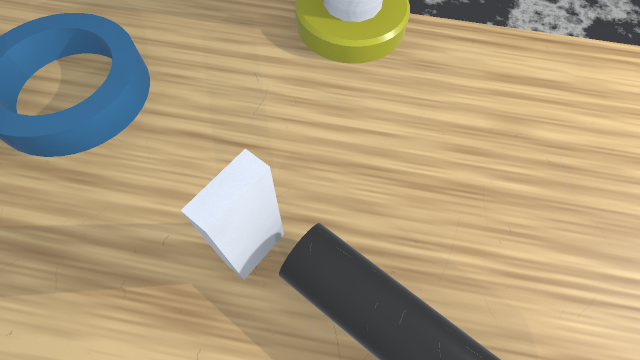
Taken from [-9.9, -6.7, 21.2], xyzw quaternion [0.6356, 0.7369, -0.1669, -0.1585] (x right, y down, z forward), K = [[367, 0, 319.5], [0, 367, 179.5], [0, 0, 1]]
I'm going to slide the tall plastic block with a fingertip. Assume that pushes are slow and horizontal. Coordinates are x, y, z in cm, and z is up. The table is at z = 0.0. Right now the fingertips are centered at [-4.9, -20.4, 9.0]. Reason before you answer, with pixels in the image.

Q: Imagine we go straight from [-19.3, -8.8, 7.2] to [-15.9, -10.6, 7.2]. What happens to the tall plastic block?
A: Center of mass: [244, 225]
Path: [298, 127] to [242, 188]
The push is 7.2 cm up, and the edge of the base is 1.7 cm past the center of mass.
Tipping takes table friction over about 0.2, and most tables have more.
Answer: It starts to tip over.
